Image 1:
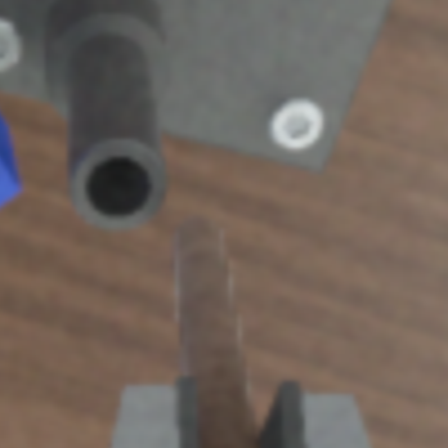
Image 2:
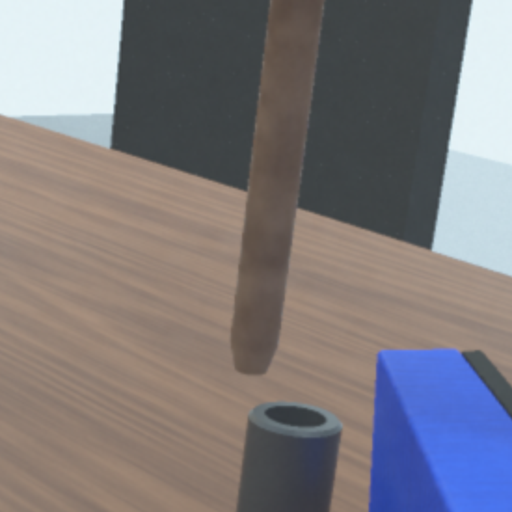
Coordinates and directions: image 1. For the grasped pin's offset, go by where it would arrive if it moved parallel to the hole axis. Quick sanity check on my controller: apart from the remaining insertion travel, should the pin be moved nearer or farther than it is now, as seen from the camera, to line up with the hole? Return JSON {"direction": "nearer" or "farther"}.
{"direction": "nearer"}
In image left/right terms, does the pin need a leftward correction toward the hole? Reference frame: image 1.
Yes
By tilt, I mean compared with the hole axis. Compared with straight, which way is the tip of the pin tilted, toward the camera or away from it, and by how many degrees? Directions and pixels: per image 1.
Away from the camera, 4°
